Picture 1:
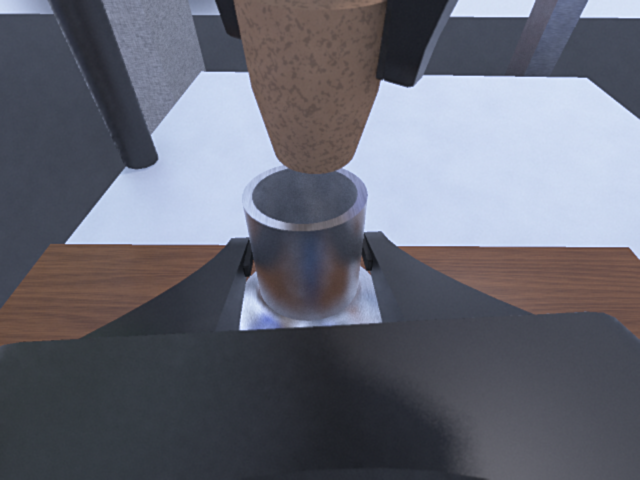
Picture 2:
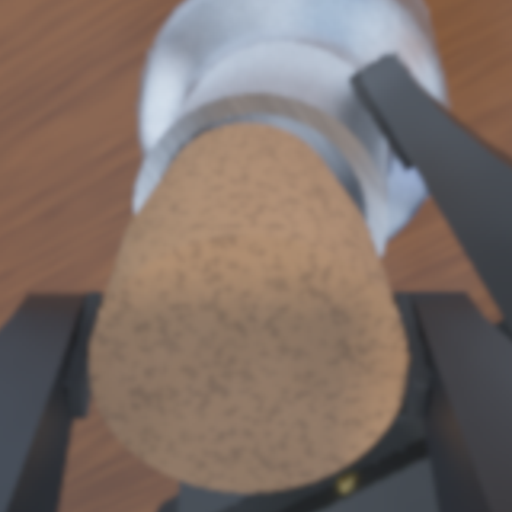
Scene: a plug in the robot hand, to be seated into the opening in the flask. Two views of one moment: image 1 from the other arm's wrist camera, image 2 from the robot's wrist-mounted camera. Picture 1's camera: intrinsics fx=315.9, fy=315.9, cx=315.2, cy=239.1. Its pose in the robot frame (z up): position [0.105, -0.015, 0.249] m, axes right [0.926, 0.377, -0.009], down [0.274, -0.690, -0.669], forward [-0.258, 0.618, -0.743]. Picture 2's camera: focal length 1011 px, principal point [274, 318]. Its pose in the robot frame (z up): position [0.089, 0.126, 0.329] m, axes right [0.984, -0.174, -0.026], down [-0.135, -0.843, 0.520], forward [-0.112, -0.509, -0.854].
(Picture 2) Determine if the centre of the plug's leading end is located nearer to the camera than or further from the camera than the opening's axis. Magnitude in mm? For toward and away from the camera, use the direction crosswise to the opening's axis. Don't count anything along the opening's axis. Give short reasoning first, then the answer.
Picture 2: leading end at [248, 204], opening at [259, 220]
Picture 1: leading end at [314, 147], opening at [304, 191]
Let g be the gap along the axis, d the offset away from picture 2's camera, and s the offset to the right in picture 2
s ≈ -2.4 mm
In picture 2 it looks -1.6 mm out along the axis: 0.36 g + 0.93 d + 0.02 s = -1.6
In picture 1 it looks 13.6 mm out along the axis: 0.85 g - 0.32 d - 0.43 s = 13.6
Solving: g = 12.4 mm, d = -6.5 mm
Final answer: nearer, 6.5 mm
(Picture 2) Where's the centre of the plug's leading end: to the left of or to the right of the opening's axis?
left
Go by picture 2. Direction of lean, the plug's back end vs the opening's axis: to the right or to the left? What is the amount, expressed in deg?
right, 9 degrees
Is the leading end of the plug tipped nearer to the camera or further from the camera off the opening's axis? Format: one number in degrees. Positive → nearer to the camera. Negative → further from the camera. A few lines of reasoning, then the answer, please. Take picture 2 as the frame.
Leading end at [248, 204]
30 mm back along its center line: [248, 318]
If it were straight, that would be at [218, 287]
The difference has a component of 21.9 px further from the camera
At about 7.48 px/mm, that's 21.9 / 7.48 = 2.9 mm
Its back end leans asin(2.9 / 30) = 6° that way, so its leading end points nearer to the camera
Final answer: +6
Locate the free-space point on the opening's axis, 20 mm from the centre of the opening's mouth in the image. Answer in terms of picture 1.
[302, 131]
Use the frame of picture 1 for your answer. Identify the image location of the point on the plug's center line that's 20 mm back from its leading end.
[315, 83]
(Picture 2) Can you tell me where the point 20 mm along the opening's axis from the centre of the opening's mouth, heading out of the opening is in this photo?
[243, 268]
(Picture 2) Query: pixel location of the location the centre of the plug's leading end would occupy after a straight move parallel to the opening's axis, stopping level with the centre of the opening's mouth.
[258, 178]
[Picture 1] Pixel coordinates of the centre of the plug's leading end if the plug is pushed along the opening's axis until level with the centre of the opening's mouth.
[315, 182]
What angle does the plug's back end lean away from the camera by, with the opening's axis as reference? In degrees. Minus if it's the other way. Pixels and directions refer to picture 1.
-11
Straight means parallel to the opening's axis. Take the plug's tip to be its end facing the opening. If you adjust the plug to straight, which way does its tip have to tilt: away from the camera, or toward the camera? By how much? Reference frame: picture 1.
Toward the camera, 11 degrees
